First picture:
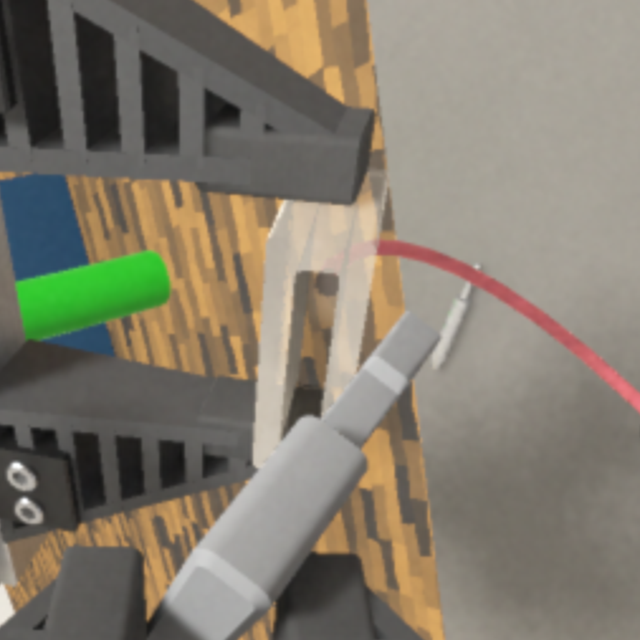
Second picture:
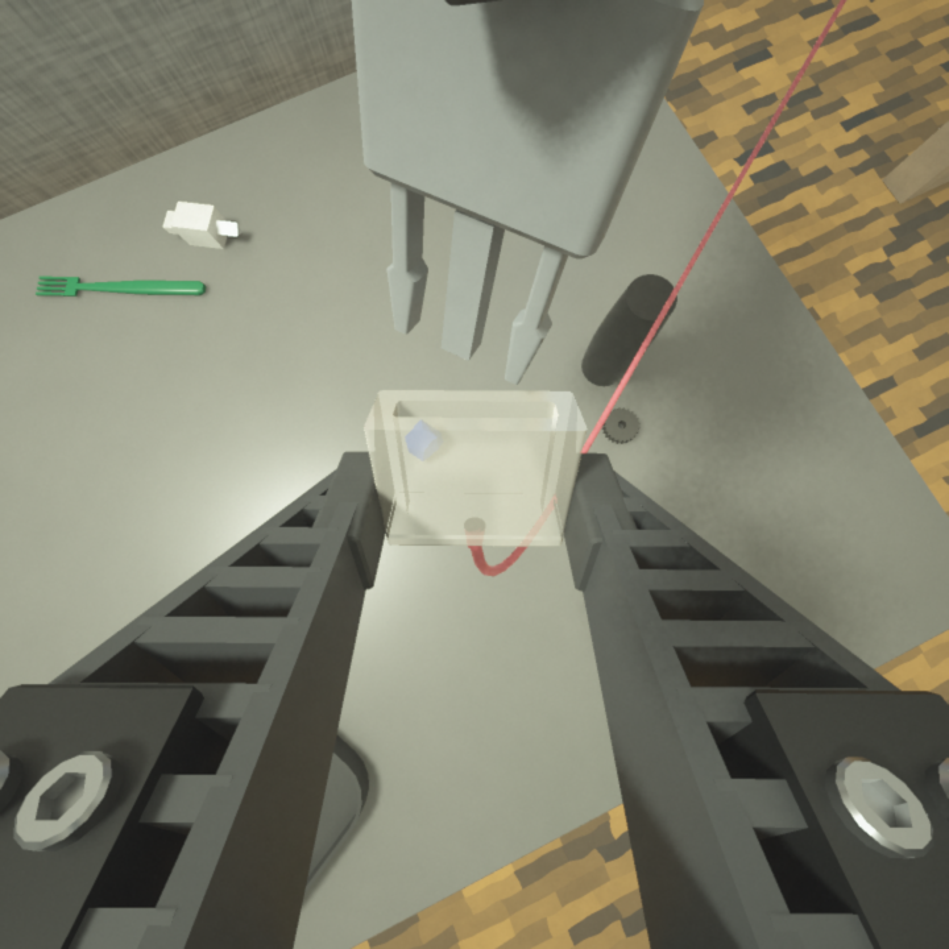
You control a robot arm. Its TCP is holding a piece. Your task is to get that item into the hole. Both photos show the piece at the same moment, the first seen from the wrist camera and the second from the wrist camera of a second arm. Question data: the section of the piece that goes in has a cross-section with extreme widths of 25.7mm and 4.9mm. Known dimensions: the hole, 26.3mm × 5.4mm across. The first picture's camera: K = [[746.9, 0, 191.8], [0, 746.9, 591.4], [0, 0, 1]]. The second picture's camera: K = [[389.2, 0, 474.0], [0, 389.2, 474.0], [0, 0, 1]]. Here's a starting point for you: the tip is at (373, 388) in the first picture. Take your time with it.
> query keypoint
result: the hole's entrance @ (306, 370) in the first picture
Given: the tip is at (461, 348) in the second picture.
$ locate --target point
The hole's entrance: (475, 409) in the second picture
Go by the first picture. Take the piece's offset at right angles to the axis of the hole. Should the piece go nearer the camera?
No
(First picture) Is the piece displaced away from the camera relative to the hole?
No
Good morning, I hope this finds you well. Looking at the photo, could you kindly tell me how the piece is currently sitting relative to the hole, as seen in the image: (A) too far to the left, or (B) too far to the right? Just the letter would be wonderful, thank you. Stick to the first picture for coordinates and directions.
B
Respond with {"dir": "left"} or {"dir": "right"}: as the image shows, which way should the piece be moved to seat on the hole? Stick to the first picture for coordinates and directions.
{"dir": "left"}
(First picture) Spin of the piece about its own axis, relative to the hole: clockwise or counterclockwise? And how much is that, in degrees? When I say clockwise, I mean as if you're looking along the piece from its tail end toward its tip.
23.3 degrees clockwise
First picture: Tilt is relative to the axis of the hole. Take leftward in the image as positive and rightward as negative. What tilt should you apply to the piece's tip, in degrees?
19.7°
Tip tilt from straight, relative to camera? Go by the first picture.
9.9° toward the camera.
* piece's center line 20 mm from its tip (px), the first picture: (294, 493)
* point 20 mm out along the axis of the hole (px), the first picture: (283, 459)
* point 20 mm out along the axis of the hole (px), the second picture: (476, 273)
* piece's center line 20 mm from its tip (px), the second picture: (480, 224)
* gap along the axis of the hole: 6.6 mm
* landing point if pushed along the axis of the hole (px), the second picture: (461, 384)
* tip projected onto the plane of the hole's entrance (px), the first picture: (377, 360)
